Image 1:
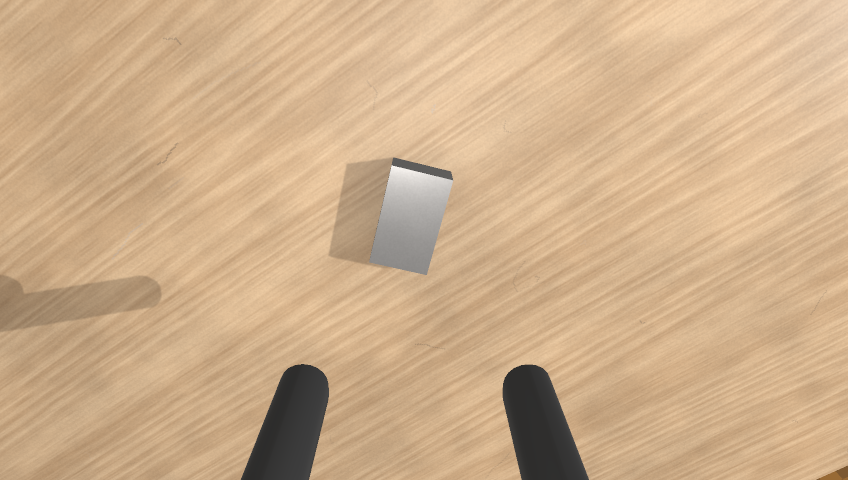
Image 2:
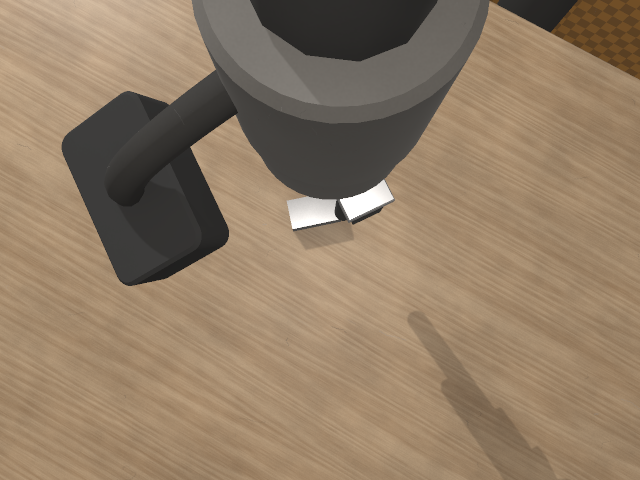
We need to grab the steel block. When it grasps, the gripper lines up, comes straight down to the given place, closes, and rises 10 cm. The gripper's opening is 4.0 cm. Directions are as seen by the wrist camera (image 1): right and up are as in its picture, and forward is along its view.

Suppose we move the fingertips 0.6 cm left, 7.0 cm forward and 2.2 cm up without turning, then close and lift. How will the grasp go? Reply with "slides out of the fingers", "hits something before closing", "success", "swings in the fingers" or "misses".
misses

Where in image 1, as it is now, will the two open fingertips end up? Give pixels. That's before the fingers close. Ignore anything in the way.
(348, 271) and (456, 271)

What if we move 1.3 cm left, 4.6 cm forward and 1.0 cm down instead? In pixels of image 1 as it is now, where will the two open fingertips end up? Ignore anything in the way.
(314, 375) and (439, 375)
